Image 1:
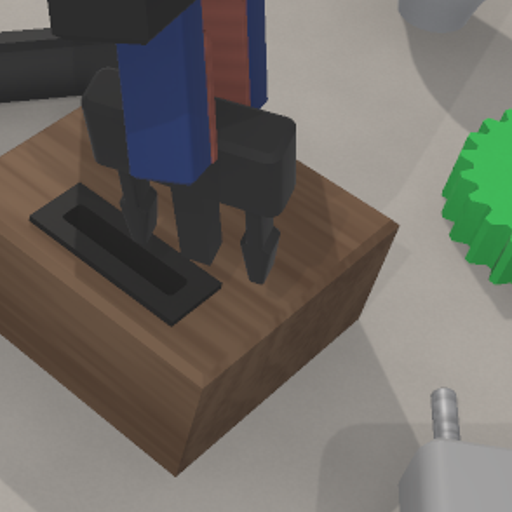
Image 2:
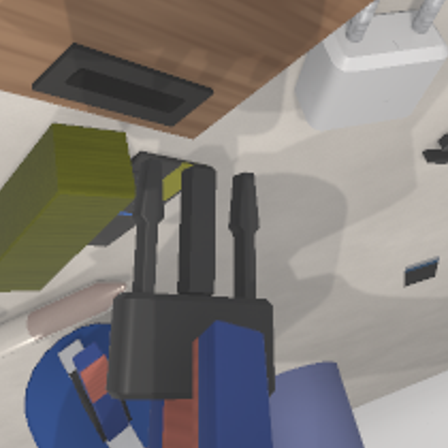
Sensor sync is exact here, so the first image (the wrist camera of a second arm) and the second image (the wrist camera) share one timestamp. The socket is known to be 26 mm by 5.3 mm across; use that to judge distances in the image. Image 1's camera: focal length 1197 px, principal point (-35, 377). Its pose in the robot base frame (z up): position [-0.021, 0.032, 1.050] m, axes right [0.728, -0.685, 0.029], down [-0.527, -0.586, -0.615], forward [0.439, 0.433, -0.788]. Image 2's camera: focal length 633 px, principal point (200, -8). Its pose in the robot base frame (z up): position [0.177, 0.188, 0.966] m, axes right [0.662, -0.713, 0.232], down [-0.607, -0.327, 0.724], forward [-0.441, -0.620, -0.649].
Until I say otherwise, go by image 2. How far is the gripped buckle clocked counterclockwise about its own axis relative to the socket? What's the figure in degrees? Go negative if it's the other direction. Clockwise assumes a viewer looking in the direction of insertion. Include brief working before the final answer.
Across its leading end, its midline runs from (145, 160) to (248, 175)
Matched to the socket, that would run from (154, 157) to (238, 178)
So it's rolled about 16° counterclockwise
Answer: +16

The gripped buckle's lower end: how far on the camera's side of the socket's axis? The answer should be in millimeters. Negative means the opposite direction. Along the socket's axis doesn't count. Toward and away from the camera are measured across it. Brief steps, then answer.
Image 2: leading end at (198, 168), socket at (128, 92)
Image 1: leading end at (201, 250), socket at (124, 248)
Let g be the gap along the axis, d the offset away from image 2's camera, and s the offset to the right in image 2
s ≈ 9.9 mm
In image 2 it looks 17.2 mm out along the axis: 0.83 g + 0.55 d - 0.03 s = 17.2
In image 1 it looks 1.8 mm out along the axis: 0.71 g - 0.69 d + 0.15 s = 1.8
Solving: g = 12.7 mm, d = 12.6 mm
Answer: -12.6

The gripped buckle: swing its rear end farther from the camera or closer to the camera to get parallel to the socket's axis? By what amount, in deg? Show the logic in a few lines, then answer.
If it were straight, the gripped buckle would be seen about 64° from end-on
It's seen about 77° from end-on
Its rear end leans 77 - 64 = 13° farther from the camera, so its leading end points closer to the camera
Answer: closer, 13 degrees

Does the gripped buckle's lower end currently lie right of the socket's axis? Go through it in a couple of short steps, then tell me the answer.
Leading end at (198, 168), socket at (128, 92)
Gap along the axis ≈ 12.7 mm
Pushed straight in, it lands at (184, 113)
Its miss has a component of 50.1 px right
Scale that way ≈ 5.05 px/mm
Offset = 50.1 / 5.05 = 9.9 mm
Answer: yes

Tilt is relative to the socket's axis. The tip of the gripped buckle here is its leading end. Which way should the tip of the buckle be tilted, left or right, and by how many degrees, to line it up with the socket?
Left, 15 degrees

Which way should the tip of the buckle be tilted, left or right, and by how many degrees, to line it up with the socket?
Left, 15 degrees
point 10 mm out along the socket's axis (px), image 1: (131, 207)
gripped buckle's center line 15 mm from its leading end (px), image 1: (195, 200)
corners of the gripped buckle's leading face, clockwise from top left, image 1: (144, 217), (275, 261), (262, 285), (131, 240)
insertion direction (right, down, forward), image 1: [-0.03, 0.62, 0.79]
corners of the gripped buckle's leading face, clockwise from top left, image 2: (139, 163), (150, 157), (255, 173), (242, 177)
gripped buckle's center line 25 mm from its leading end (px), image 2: (195, 312)
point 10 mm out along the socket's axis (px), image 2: (137, 137)
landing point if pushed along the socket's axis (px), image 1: (188, 302)

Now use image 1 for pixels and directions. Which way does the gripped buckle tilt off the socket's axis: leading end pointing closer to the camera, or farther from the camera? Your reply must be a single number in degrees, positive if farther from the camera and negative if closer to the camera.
+16

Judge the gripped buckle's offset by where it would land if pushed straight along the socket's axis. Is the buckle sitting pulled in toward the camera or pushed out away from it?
Pulled in toward the camera, 9.5 mm.

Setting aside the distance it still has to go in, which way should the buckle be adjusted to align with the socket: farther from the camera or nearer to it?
Farther
